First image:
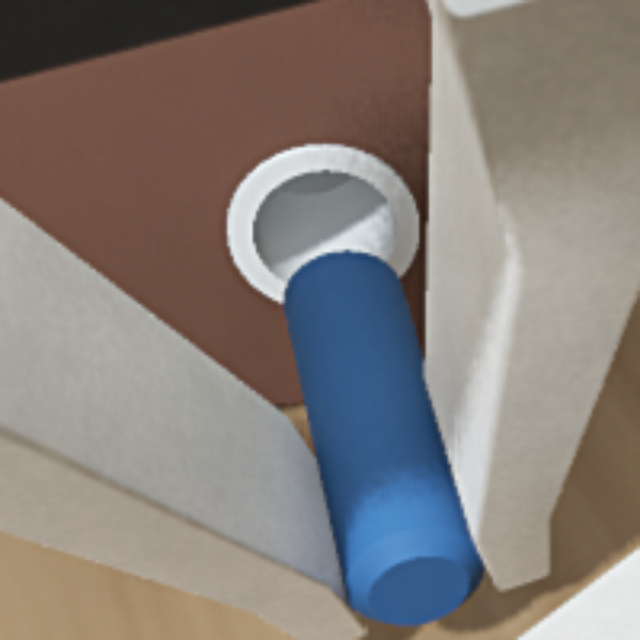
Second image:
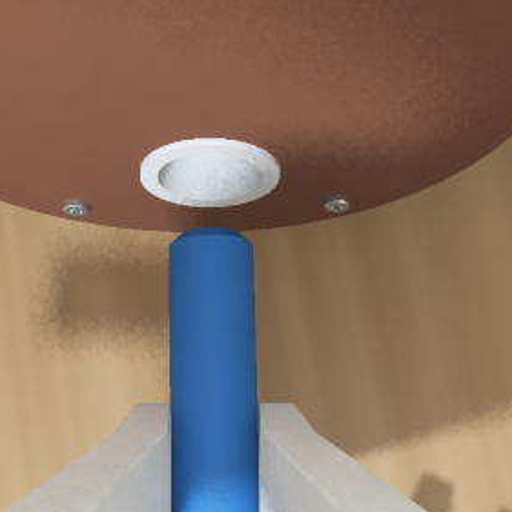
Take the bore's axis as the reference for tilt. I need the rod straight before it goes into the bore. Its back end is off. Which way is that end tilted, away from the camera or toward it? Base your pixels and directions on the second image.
Away from the camera.
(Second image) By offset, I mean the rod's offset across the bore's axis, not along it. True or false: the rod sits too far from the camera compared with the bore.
True
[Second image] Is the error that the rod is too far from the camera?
Yes
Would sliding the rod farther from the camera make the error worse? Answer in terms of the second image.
Yes
